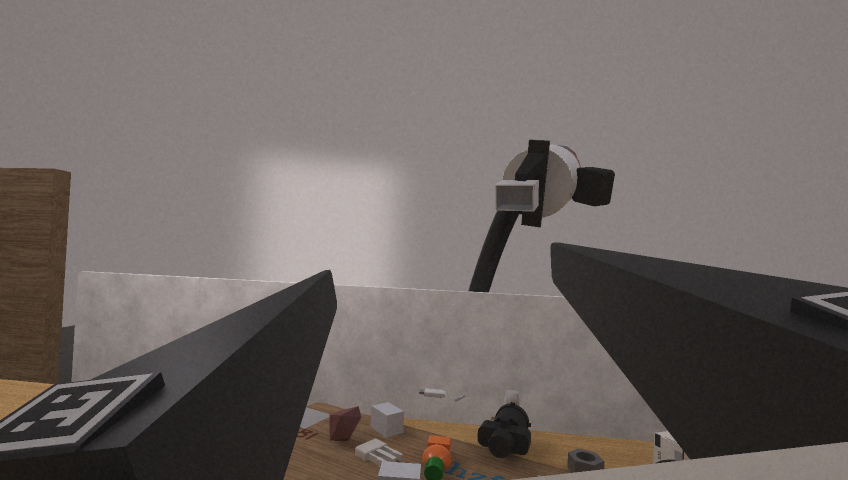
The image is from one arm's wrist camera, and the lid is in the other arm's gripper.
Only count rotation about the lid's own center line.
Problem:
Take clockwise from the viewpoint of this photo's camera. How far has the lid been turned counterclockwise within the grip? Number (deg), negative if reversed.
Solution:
5
